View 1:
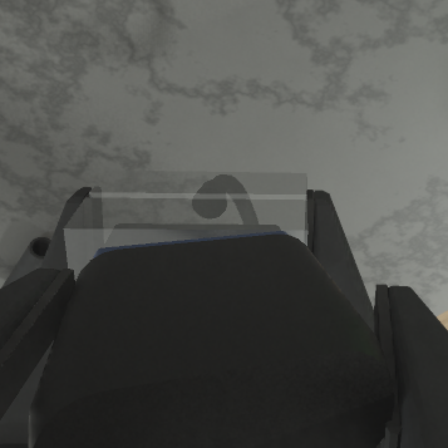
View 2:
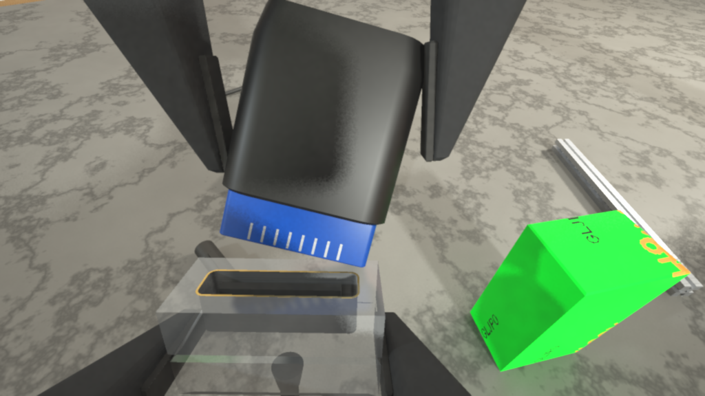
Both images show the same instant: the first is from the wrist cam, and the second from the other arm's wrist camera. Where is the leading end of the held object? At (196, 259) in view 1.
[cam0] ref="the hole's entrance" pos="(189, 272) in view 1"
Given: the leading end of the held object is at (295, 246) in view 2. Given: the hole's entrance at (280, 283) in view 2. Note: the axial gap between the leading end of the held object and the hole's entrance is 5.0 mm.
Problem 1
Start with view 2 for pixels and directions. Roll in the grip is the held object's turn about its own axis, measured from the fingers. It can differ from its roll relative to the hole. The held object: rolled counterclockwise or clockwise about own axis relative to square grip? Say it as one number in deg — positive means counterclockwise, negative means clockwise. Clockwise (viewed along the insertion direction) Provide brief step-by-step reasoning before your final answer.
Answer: Across its leading end, its midline runs from (223, 230) to (364, 263)
Square in the fingers, that would run from (225, 229) to (364, 264)
So it's rolled about 3° counterclockwise
So: +3

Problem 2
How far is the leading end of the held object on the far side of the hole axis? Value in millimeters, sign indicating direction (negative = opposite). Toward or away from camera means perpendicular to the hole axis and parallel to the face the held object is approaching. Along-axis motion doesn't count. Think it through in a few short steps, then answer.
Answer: View 2: leading end at (295, 246), hole at (280, 283)
View 1: leading end at (196, 259), hole at (189, 272)
Let g be the gap along the axis, d the offset away from view 2's camera, and s the offset to the right in view 2
s ≈ 3.5 mm
In view 2 it looks 7.2 mm out along the axis: 0.79 g + 0.61 d - 0.02 s = 7.2
In view 1 it looks -2.2 mm out along the axis: 0.61 g - 0.7 d - 0.38 s = -2.2
Solving: g = 4.9 mm, d = 5.5 mm
So: +5.5

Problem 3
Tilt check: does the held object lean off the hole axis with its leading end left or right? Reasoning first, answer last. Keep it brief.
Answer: Leading end at (295, 246)
30 mm back along its center line: (328, 110)
If it were straight, that would be at (287, 105)
The difference has a component of 43.6 px right
At about 5.16 px/mm, that's 43.6 / 5.16 = 8.4 mm
Its tail end leans asin(8.4 / 30) = 16° that way, so its leading end points left
So: Left

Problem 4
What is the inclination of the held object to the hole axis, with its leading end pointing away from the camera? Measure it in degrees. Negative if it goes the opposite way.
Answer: -12
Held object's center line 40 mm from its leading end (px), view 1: (222, 394)
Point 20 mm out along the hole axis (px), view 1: (164, 357)
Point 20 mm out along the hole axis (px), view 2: (273, 194)
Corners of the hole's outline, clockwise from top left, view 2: (211, 270), (357, 273), (357, 297), (195, 294)
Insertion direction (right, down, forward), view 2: [-0.02, 0.92, 0.39]
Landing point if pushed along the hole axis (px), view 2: (296, 265)
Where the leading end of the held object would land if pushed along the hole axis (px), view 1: (201, 242)

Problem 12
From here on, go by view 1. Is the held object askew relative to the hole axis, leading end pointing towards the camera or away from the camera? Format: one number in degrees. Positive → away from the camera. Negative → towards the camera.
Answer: +18

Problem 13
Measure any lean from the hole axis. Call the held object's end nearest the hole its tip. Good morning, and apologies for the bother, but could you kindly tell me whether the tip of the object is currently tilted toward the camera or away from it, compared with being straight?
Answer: Away
